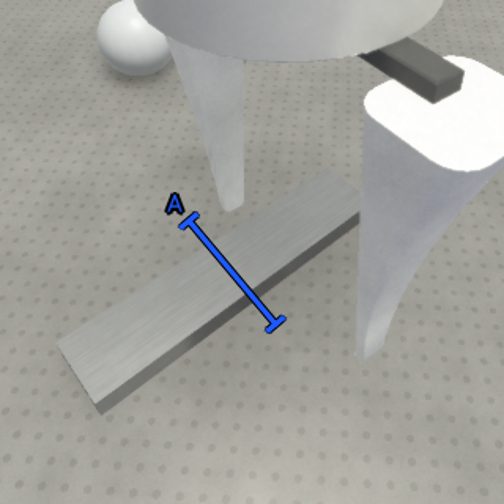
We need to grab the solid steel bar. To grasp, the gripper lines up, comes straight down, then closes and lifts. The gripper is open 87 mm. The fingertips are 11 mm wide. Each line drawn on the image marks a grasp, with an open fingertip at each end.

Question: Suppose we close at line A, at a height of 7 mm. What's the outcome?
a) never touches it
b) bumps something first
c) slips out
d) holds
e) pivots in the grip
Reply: d
